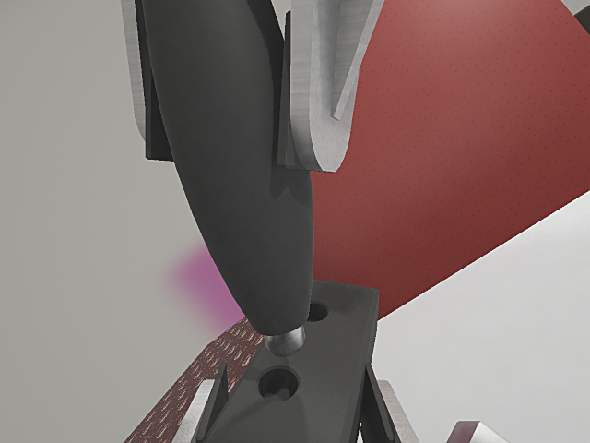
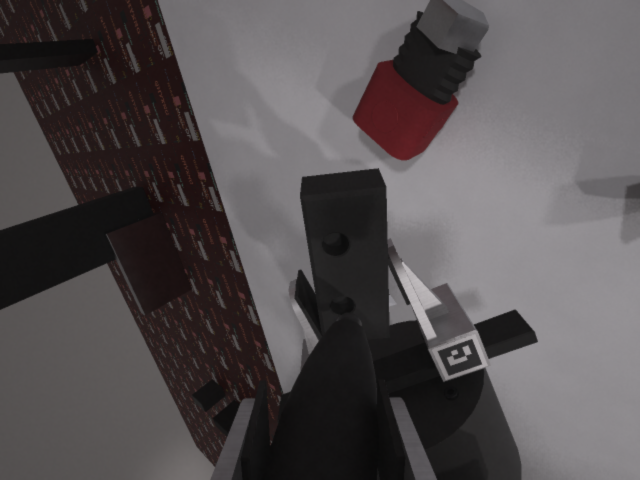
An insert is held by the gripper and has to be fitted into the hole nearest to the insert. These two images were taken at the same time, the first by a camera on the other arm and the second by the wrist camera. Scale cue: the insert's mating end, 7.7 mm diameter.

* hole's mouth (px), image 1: (277, 382)
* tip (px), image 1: (287, 346)
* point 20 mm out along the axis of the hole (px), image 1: (270, 298)
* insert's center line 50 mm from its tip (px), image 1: (223, 73)
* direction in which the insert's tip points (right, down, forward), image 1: [0.20, 0.95, 0.22]
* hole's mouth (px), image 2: (342, 306)
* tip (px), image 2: (349, 320)
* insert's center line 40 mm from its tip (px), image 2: (326, 443)
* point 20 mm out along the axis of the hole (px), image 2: (346, 354)
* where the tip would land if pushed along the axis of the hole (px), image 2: (347, 302)
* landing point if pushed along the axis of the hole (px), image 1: (289, 379)
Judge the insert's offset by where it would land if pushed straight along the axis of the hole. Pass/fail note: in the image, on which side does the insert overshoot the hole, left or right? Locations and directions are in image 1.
Right
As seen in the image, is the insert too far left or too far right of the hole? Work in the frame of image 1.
Too far right
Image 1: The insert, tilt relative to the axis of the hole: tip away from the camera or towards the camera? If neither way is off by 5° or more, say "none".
towards
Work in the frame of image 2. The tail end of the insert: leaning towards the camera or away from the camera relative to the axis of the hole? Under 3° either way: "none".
towards
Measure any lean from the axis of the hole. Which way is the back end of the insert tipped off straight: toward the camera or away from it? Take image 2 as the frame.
The back end is tipped toward the camera.
